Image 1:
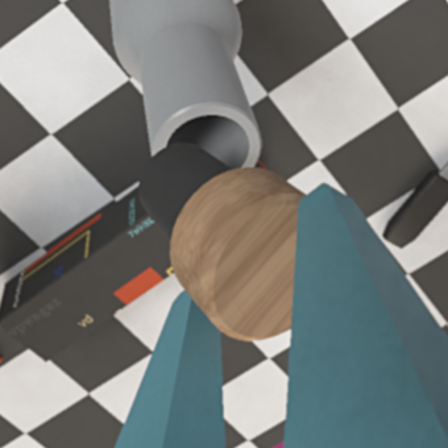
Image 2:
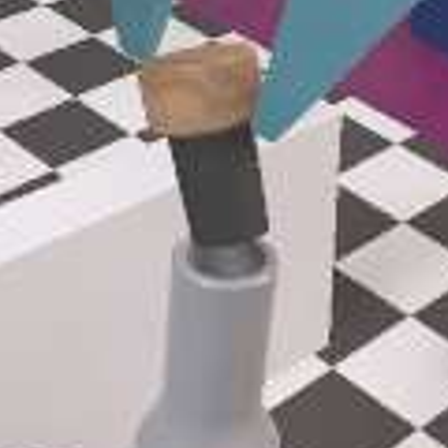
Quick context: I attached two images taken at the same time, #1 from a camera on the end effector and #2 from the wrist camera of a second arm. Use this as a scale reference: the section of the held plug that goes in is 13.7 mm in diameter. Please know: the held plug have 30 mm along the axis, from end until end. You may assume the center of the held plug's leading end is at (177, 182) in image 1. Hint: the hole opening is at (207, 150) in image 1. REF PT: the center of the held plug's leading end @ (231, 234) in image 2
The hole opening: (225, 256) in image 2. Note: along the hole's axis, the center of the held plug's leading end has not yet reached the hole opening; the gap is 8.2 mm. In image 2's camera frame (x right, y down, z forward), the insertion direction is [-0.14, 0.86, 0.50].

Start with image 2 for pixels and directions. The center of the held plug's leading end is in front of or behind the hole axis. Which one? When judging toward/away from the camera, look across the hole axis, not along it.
in front

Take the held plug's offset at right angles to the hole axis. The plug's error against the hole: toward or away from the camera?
Toward

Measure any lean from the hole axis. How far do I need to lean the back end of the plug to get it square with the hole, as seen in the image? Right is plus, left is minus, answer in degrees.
16°

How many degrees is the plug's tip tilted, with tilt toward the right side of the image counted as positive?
16°

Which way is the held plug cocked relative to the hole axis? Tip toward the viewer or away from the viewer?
toward

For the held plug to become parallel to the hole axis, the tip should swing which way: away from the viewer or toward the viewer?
away
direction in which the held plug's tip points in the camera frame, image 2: [0.15, 0.95, 0.27]
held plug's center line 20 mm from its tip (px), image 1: (238, 237)
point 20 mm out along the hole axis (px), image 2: (235, 153)
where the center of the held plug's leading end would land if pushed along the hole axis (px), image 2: (227, 275)
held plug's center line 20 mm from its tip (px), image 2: (207, 116)
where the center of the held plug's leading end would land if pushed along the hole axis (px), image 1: (172, 151)

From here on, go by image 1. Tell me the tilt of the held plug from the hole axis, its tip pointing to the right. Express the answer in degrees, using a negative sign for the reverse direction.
-19
